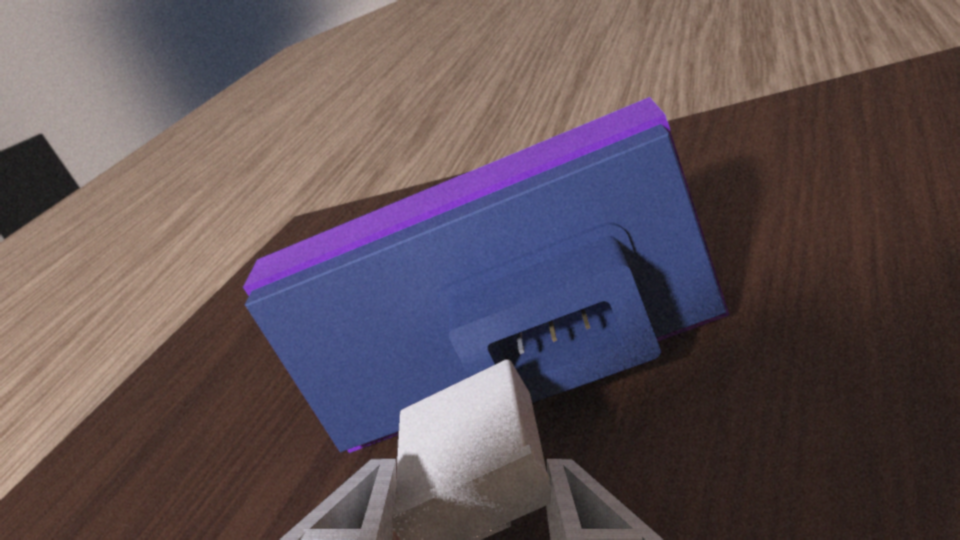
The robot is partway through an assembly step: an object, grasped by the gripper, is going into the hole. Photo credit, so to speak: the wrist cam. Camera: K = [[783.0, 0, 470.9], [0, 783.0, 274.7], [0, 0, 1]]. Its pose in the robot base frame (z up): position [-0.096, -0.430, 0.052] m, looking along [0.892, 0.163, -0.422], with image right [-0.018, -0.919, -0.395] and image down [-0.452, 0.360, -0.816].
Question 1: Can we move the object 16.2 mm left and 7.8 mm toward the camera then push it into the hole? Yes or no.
No. That move goes the wrong way. Swing the object's tail end 2 deg left and 3 deg away from the camera, pivoting on its leading end. Turn it 5 deg clockwise, as seen from its tail end. Shift the object 16.2 mm right and 7.8 mm toward the camera. Then push it straight in.

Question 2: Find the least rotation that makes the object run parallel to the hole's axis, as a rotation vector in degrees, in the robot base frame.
[0, -2, -3]

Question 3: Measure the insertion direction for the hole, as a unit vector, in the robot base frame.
[1.00, 0.00, 0.00]

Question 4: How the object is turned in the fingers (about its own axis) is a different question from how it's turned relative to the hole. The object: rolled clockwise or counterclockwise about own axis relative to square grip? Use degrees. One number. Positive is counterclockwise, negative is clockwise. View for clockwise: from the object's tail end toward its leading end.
28

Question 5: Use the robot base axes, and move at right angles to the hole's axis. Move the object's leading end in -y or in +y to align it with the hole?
-y

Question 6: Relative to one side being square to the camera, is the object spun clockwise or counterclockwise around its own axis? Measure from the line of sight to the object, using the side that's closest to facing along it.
counterclockwise
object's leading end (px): (464, 403)
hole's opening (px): (555, 344)
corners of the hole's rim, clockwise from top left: (484, 345), (608, 298), (625, 343), (505, 386)
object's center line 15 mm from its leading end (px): (469, 457)
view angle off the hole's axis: 33 deg
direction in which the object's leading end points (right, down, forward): [-0.05, -0.41, 0.91]
